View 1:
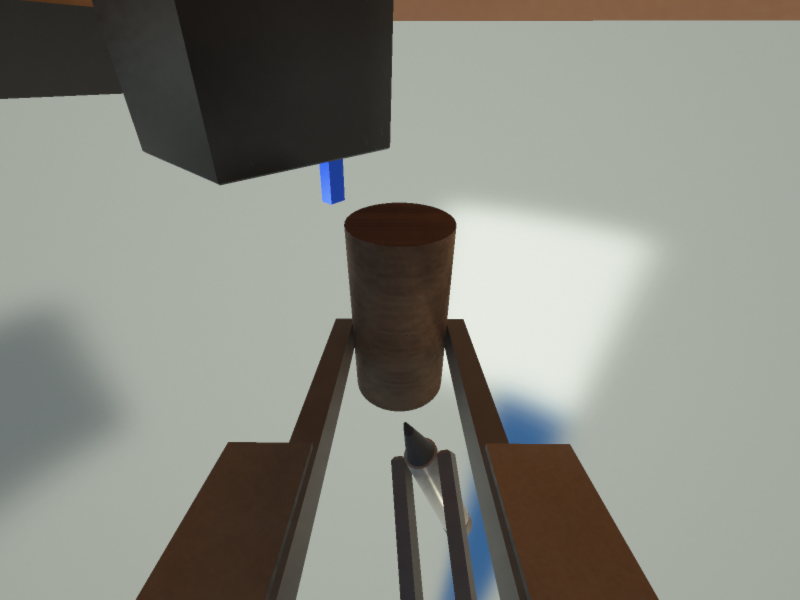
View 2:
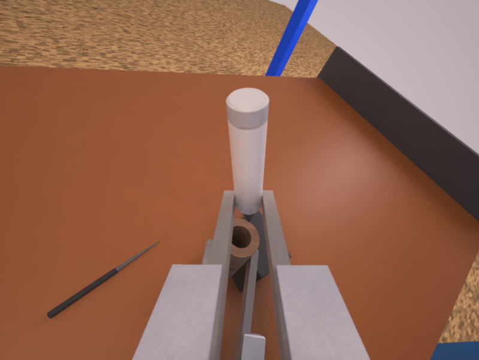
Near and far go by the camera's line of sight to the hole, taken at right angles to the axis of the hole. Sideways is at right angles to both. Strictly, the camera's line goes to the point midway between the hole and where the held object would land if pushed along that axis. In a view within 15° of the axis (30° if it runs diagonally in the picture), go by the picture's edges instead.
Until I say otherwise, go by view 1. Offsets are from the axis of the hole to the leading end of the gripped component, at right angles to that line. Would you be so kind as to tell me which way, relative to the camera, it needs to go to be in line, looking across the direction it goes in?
Away from the camera
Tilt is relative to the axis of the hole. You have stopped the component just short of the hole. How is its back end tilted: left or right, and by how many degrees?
Right, 19.7°
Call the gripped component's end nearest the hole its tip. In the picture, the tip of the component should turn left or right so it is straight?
right
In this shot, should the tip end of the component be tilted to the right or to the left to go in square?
It should be tilted to the right.
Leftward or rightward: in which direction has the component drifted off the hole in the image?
Rightward
